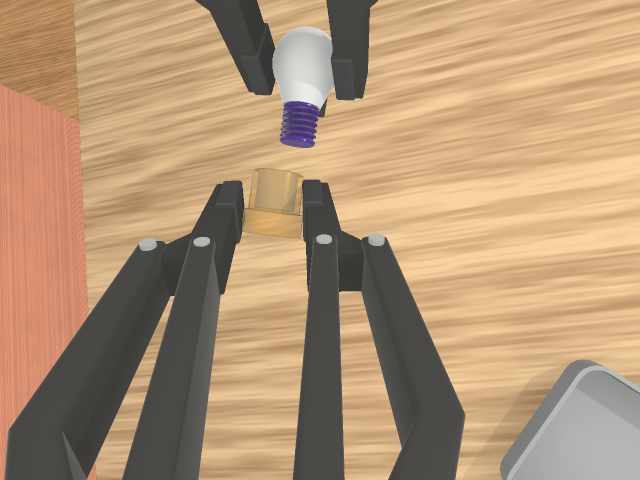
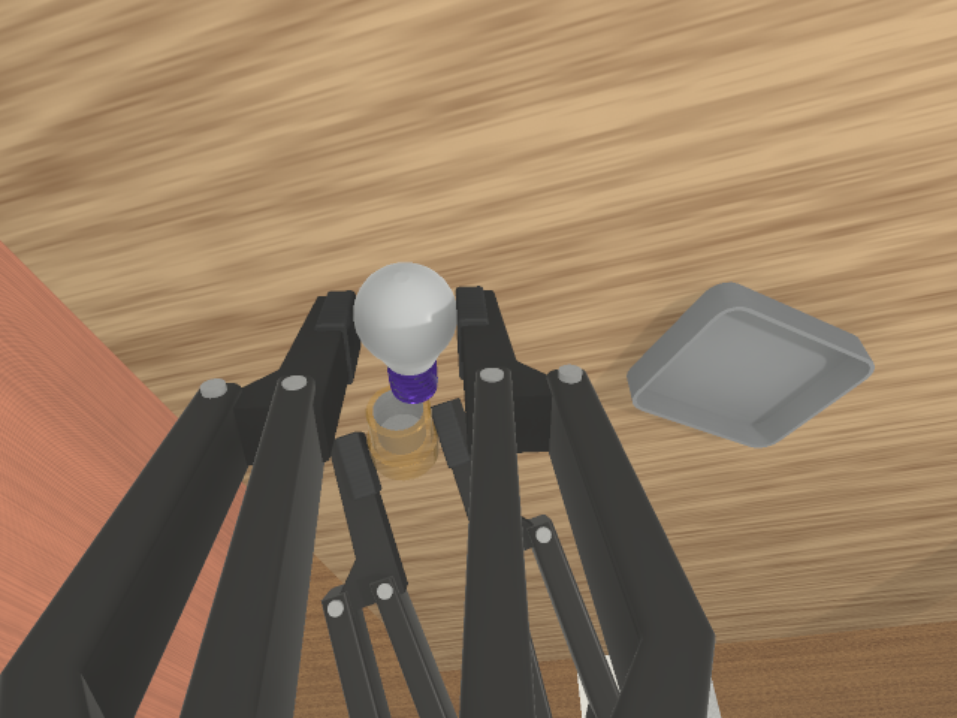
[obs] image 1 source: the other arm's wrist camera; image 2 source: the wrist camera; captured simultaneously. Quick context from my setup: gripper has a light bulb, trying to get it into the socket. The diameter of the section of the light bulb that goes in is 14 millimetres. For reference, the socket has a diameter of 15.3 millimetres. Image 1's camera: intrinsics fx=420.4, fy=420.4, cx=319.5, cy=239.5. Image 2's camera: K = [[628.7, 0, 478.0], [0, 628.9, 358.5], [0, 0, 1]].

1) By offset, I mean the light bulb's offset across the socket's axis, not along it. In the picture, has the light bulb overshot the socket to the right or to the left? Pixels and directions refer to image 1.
It has overshot to the right.

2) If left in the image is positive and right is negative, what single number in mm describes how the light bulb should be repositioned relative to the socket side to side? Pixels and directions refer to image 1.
+5 mm

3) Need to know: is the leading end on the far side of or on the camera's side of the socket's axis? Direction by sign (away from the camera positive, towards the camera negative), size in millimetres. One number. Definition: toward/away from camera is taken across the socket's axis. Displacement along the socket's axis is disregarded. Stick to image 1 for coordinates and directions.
-2
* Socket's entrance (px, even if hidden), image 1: (278, 173)
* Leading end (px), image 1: (296, 143)
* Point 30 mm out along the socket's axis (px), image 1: (288, 95)
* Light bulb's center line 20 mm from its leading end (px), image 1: (303, 91)
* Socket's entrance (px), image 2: (398, 409)
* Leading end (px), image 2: (414, 385)
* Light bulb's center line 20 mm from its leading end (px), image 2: (409, 340)
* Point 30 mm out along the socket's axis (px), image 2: (387, 345)
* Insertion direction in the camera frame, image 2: [-0.01, 0.63, 0.78]
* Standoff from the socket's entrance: 12 mm
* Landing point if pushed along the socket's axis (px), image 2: (417, 408)
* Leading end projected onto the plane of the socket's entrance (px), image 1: (293, 174)
